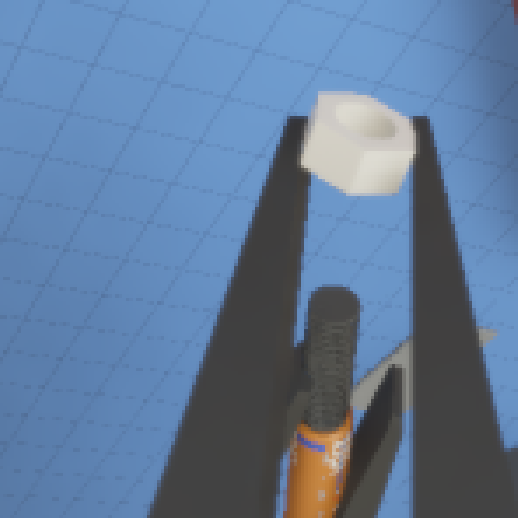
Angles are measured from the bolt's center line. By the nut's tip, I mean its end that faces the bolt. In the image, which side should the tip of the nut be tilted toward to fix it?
Right

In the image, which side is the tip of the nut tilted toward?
Left

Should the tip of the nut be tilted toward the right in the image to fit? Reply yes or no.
yes

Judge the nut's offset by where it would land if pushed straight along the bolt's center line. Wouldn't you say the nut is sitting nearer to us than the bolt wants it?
Yes

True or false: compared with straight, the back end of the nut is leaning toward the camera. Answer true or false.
false
